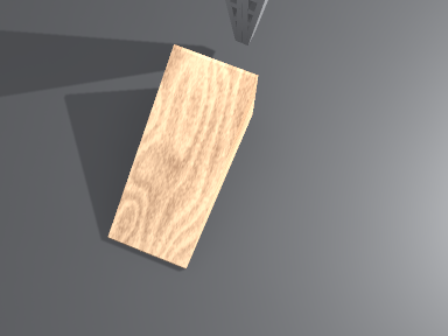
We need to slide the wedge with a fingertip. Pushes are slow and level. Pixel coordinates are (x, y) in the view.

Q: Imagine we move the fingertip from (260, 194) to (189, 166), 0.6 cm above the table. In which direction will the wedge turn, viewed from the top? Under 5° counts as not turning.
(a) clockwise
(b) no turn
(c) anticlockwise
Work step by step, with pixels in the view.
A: In the view, it goes mostly left.
The center of mass is at (191, 141). Projected to the push's height, it's at (192, 148).
The push's line passes below the center of mass.
Pushing left, below the center of mass, turns it clockwise.
Answer: a
